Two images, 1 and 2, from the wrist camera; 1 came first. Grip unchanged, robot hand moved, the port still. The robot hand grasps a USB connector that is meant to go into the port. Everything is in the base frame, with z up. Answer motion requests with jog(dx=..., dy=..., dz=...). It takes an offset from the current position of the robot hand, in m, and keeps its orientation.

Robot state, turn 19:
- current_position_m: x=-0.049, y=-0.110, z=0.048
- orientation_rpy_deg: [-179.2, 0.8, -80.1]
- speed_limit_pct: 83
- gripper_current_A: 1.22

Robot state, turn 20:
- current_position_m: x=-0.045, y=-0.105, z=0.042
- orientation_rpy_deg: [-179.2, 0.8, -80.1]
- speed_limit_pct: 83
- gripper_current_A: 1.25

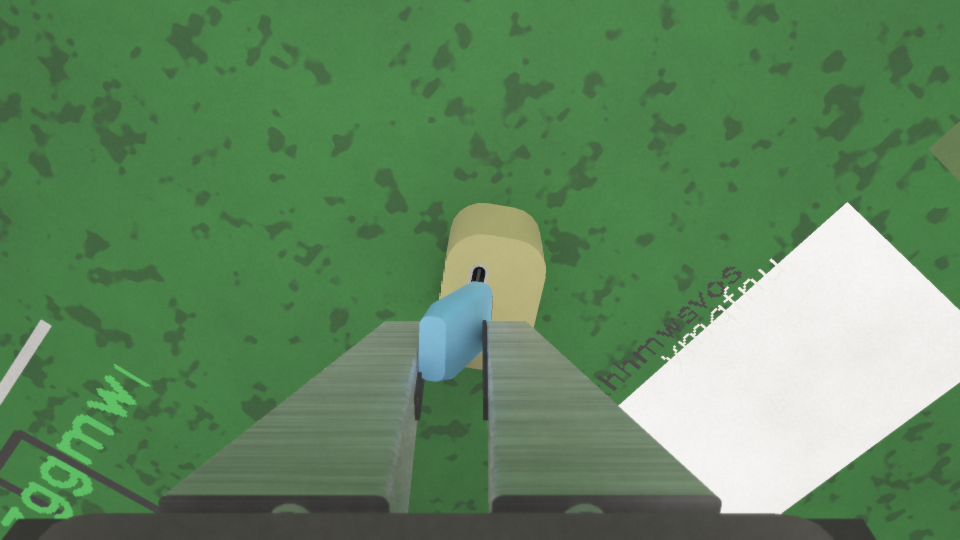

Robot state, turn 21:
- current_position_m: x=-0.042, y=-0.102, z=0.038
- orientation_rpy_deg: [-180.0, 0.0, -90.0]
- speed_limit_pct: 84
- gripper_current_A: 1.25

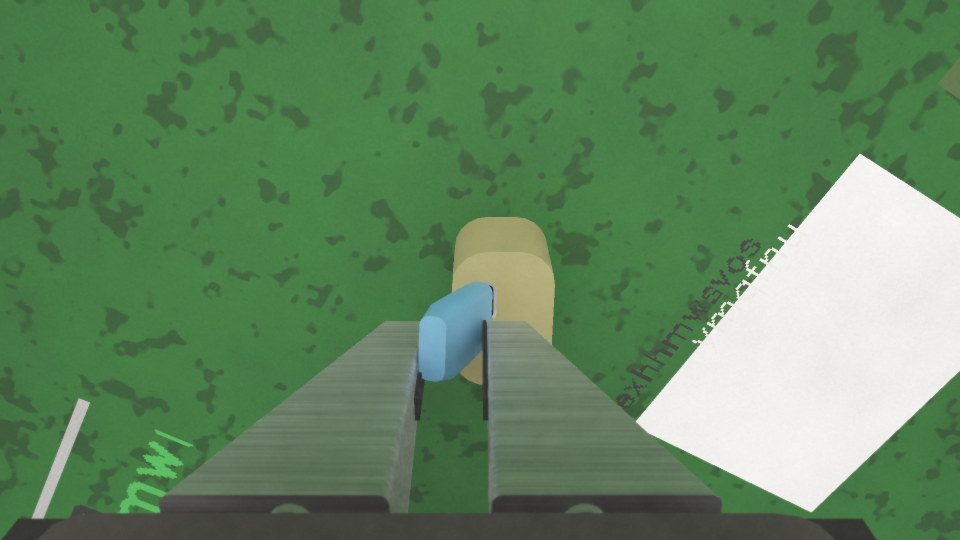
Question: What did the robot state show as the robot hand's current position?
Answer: x=-0.042, y=-0.102, z=0.038
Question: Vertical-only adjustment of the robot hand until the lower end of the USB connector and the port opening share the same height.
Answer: jog(dx=0.000, dy=0.000, dz=-0.003)
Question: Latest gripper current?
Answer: 1.25 A
